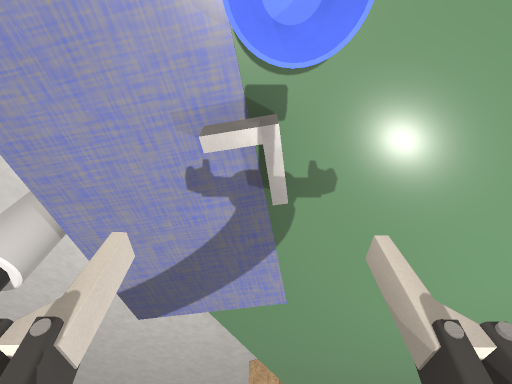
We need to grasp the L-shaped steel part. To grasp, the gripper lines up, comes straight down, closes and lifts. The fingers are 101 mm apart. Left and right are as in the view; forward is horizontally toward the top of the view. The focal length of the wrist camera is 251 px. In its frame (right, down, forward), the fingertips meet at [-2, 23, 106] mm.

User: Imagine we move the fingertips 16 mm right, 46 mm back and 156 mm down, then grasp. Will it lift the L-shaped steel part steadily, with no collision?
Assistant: Yes.
